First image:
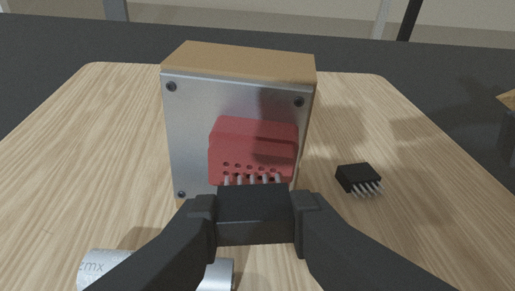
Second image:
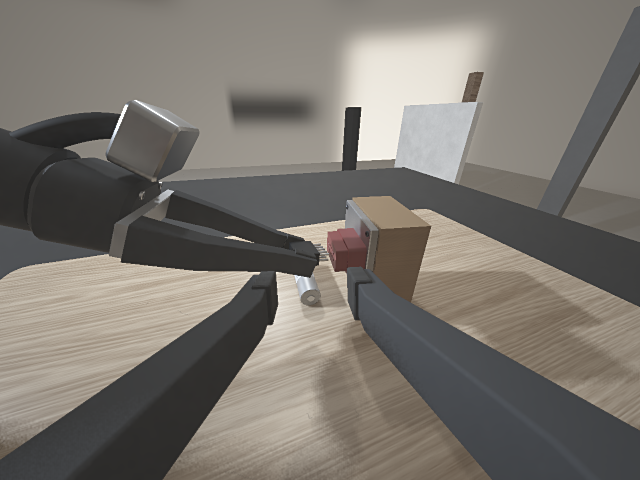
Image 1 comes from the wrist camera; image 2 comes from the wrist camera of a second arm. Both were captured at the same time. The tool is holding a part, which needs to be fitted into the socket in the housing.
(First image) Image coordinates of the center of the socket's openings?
(249, 172)
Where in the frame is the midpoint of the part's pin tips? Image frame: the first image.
(252, 181)
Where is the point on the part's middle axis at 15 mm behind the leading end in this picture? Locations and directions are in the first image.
(253, 205)
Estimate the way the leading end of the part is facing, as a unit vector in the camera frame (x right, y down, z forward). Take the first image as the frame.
[-0.04, -0.50, 0.87]
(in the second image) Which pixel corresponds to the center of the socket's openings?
(331, 250)
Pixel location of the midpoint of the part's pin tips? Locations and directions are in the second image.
(324, 251)
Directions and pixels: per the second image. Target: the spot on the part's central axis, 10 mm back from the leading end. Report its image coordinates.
(313, 252)
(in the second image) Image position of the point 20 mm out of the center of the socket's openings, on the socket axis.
(308, 252)
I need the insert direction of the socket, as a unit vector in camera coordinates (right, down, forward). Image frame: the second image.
[0.99, -0.06, 0.13]
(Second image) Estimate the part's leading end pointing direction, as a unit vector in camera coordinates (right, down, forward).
[0.95, -0.04, 0.30]
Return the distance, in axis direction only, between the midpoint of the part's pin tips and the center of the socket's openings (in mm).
6.4
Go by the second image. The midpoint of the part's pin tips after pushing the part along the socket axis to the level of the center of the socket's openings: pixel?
(331, 251)
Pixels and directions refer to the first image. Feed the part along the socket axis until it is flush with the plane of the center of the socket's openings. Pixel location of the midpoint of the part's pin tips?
(254, 171)
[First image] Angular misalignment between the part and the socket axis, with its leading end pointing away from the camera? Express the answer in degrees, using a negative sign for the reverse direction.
6
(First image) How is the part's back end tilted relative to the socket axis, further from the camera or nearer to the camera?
Nearer
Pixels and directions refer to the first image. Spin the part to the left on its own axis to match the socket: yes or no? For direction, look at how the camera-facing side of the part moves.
No
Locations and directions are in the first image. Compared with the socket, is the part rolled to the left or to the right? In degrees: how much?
6 deg left
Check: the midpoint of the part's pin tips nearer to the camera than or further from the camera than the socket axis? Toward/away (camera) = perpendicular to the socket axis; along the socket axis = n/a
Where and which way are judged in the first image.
Nearer
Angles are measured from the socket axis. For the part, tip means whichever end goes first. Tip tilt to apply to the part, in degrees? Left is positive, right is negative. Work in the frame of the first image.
-8°
